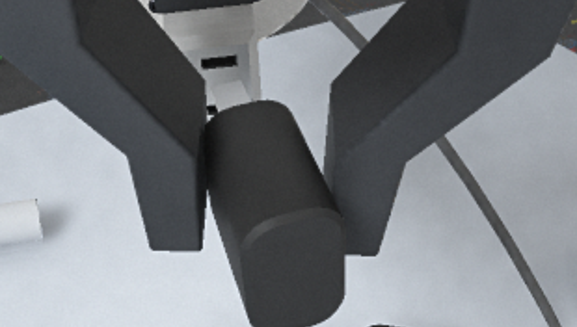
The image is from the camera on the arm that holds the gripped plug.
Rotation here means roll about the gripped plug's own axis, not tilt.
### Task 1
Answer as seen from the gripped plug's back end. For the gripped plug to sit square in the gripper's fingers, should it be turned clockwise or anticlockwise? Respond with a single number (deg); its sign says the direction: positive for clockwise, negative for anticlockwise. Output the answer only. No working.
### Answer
+5

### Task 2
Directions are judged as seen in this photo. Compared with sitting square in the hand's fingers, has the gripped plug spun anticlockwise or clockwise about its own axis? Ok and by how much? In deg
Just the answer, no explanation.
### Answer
anticlockwise, 5°
